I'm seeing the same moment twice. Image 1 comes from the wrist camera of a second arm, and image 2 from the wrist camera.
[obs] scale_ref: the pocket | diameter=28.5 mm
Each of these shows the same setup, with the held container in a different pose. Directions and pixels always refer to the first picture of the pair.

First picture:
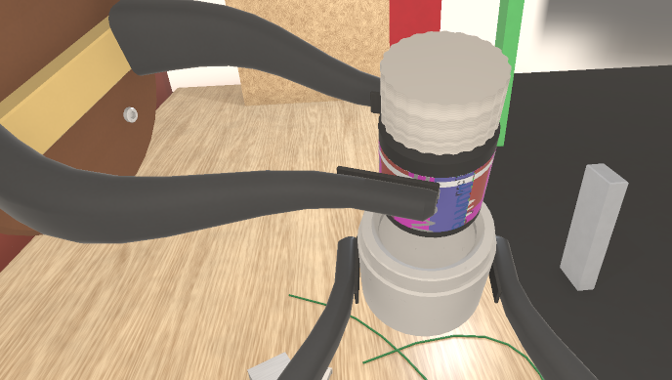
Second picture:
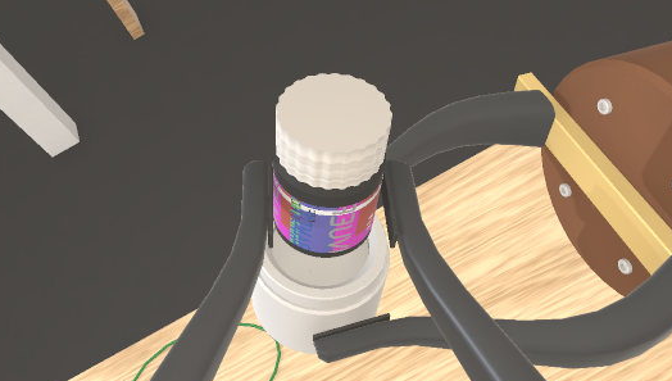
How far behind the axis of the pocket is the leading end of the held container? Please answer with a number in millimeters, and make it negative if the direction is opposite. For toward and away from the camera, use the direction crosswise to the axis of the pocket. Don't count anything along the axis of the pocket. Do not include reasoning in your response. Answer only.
0.0
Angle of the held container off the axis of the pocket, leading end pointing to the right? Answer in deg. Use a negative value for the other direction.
0
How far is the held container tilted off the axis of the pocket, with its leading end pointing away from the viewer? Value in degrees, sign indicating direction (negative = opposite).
0
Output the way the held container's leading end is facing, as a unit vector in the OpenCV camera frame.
[0.02, 0.60, 0.80]

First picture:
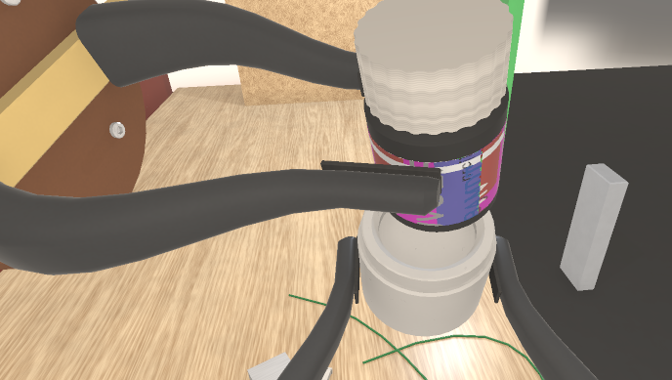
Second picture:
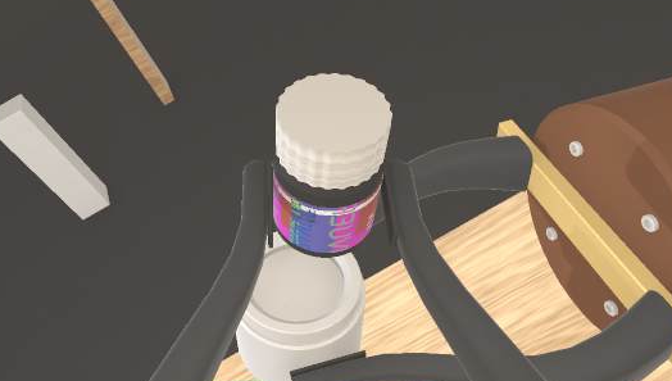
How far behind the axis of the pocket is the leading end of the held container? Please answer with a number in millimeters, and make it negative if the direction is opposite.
-7.6
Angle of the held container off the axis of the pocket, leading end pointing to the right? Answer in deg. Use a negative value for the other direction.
6
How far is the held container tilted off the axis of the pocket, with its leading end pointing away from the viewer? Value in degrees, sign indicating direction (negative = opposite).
2
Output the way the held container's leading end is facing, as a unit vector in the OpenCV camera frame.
[0.14, 0.58, 0.80]

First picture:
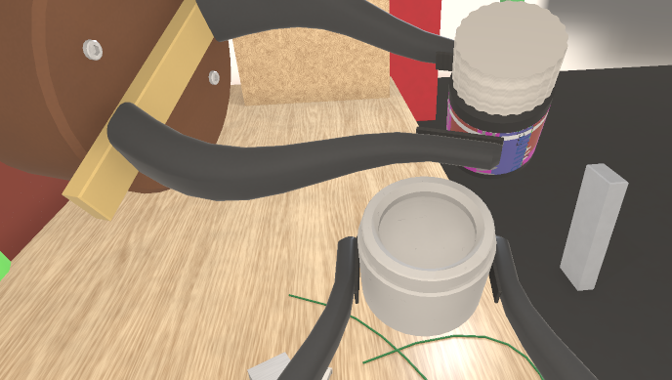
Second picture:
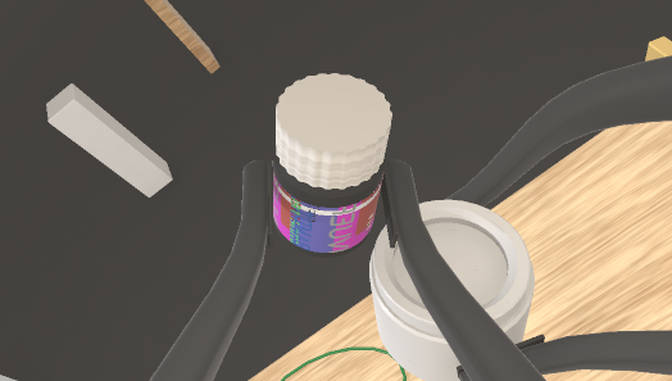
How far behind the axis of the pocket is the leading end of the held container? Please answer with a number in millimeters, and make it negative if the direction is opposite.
30.9
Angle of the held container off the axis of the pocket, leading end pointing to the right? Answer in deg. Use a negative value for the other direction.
2
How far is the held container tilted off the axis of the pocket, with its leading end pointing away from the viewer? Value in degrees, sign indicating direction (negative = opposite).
12
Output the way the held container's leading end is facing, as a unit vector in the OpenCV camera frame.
[0.10, 0.44, 0.89]
